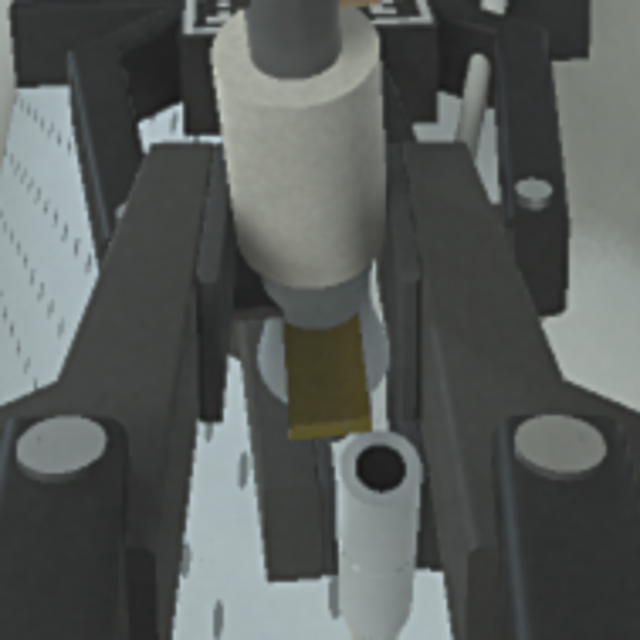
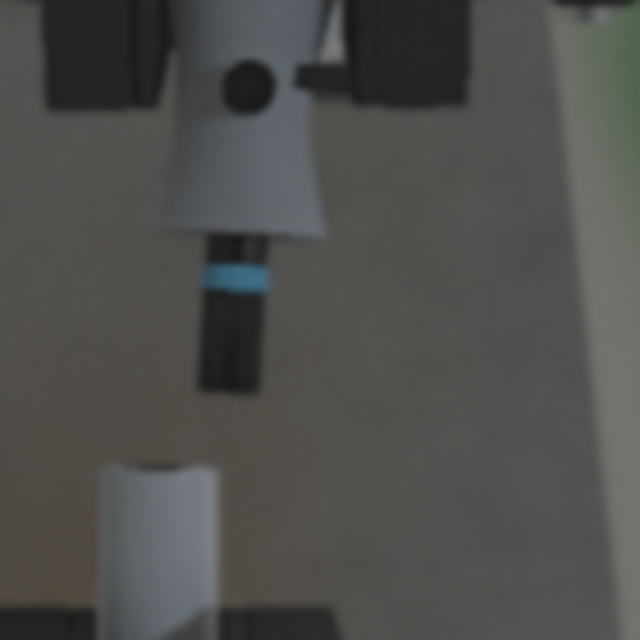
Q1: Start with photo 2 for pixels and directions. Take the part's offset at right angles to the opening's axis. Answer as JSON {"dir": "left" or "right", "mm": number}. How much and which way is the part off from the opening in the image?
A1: {"dir": "right", "mm": 4.5}

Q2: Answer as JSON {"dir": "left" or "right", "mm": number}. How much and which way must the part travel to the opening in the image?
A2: {"dir": "left", "mm": 4.5}

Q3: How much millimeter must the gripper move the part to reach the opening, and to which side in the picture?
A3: 4.5 mm to the left

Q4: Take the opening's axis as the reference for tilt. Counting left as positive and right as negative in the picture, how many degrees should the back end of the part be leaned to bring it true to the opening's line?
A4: 3.4°

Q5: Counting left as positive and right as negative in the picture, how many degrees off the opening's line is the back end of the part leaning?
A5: -3.4°

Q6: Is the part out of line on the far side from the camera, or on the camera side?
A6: On the camera side, 1.5 mm.

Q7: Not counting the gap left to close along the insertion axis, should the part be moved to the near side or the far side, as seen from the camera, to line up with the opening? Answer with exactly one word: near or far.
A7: far
